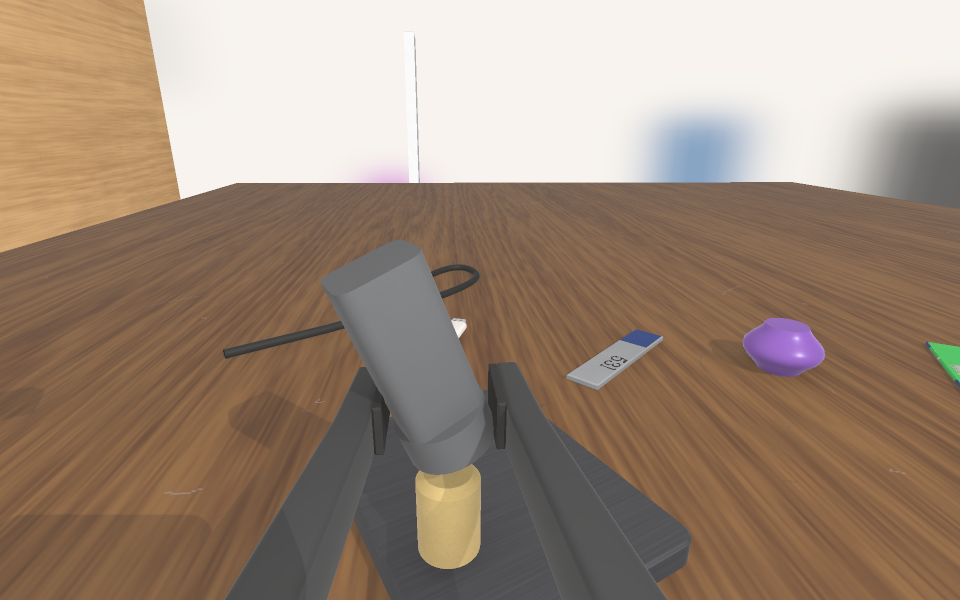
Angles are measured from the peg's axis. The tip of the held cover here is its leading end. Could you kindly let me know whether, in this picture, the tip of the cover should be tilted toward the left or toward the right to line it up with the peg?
The tip should be tilted toward the left.
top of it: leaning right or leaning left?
left
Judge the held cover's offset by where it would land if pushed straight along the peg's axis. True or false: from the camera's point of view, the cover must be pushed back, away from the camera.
False
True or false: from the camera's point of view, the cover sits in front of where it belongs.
False
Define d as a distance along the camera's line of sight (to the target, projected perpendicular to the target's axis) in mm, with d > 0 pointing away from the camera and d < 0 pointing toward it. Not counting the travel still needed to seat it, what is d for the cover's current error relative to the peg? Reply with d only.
2.4
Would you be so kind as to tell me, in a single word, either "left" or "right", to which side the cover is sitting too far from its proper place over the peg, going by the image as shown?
right
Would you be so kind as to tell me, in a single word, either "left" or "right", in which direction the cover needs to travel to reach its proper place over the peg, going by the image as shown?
left
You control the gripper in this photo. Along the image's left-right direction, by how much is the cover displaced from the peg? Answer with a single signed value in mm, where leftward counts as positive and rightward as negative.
-1.3 mm
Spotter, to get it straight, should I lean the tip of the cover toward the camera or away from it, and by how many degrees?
Toward the camera, 8°
